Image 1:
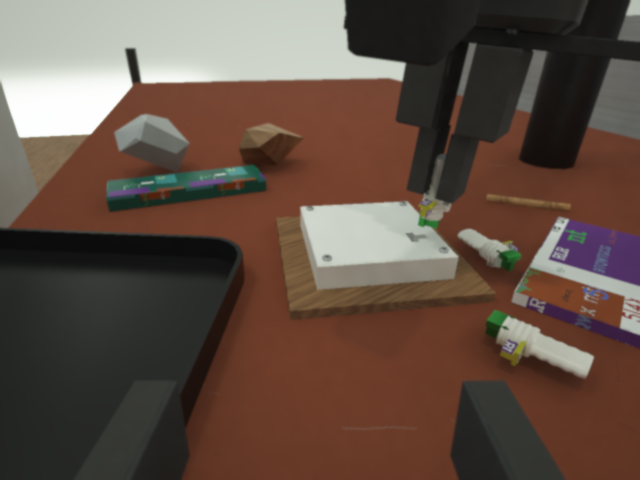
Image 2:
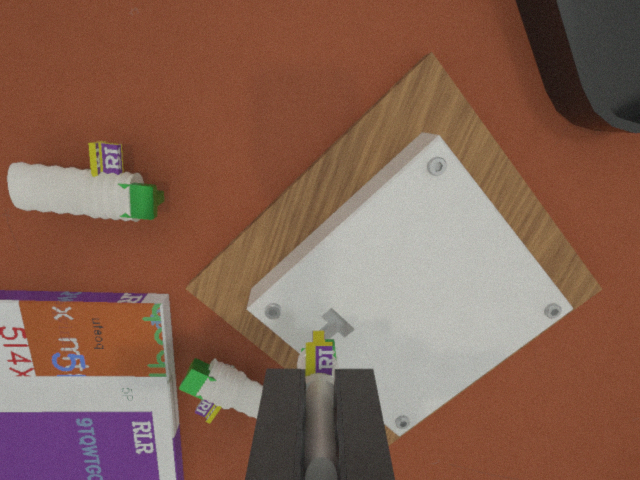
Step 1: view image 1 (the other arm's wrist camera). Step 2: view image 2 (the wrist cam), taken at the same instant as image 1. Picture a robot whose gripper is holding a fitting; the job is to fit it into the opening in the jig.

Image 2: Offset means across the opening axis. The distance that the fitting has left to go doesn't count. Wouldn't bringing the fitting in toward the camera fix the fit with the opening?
Yes
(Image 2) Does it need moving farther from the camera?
No.
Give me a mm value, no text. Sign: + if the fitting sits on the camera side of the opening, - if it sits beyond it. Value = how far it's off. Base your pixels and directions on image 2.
-2.2
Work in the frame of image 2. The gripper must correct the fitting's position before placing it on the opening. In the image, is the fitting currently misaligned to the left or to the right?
To the left
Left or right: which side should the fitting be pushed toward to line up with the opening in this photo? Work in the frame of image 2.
right
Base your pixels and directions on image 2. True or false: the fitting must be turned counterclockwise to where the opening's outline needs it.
True
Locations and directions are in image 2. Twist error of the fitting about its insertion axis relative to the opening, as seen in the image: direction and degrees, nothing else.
clockwise 43°
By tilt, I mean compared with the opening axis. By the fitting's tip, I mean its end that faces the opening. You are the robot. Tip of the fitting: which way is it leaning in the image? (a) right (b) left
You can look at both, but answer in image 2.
a
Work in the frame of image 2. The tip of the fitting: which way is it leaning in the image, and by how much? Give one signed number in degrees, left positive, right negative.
-3°
